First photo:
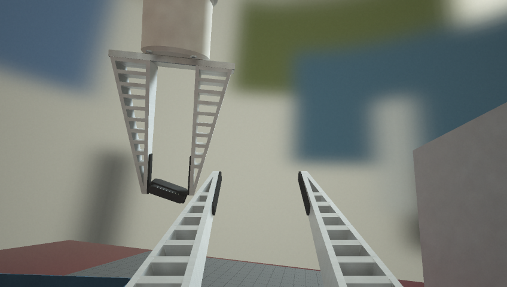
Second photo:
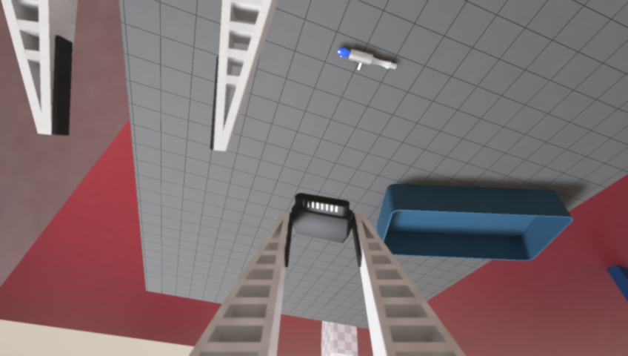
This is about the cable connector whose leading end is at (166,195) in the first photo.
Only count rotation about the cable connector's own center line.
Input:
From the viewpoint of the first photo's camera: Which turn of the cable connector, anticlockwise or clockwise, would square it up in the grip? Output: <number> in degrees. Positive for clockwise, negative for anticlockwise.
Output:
-18
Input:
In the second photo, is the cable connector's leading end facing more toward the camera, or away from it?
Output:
Toward
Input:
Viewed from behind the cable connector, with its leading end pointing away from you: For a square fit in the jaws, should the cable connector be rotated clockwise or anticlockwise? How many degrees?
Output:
18 deg clockwise
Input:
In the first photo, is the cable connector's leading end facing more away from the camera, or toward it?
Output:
Toward
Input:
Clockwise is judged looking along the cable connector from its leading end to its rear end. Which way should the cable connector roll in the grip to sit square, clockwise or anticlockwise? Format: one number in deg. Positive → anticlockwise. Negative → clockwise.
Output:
18
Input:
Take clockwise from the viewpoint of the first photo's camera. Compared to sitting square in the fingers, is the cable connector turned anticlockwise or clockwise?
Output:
Clockwise
